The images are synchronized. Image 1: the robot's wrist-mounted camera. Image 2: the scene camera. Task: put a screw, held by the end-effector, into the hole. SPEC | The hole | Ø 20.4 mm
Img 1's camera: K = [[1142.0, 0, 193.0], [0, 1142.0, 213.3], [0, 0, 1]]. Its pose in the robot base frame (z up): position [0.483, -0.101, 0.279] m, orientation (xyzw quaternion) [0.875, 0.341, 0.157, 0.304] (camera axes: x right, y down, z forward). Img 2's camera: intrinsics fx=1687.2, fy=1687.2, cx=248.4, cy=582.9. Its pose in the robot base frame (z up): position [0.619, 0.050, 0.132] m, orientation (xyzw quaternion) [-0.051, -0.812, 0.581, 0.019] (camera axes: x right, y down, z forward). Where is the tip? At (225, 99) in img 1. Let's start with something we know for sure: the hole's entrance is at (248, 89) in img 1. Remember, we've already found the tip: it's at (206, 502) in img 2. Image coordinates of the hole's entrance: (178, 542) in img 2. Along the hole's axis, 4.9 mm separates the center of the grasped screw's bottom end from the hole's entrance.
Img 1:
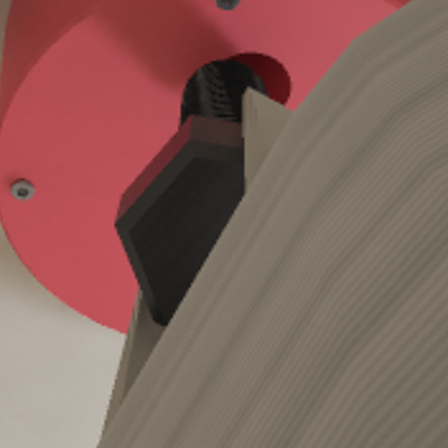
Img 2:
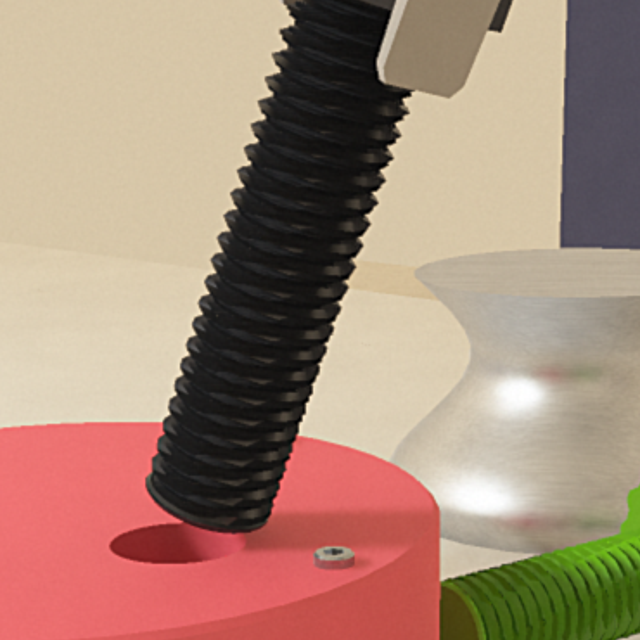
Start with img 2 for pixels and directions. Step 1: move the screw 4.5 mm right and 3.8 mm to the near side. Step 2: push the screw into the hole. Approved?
Not yet. That move goes the wrong way. Swing the screw's back end 18.0 deg left and 10.4 deg to the far side, pivoting on its tip. Move the screw 4.5 mm left and 3.8 mm to the near side. Then guide it straight in.

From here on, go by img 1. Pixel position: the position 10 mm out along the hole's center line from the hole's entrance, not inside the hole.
(252, 114)

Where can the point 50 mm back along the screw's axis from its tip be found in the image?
(226, 165)

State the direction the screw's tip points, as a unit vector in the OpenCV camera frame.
[0.02, -0.34, 0.94]

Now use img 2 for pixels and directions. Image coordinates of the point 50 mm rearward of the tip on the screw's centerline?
(308, 184)

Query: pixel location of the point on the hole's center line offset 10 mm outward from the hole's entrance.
(175, 477)

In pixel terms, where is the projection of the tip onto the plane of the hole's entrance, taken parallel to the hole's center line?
(207, 533)

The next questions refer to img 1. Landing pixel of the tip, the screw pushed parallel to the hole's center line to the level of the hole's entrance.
(223, 88)
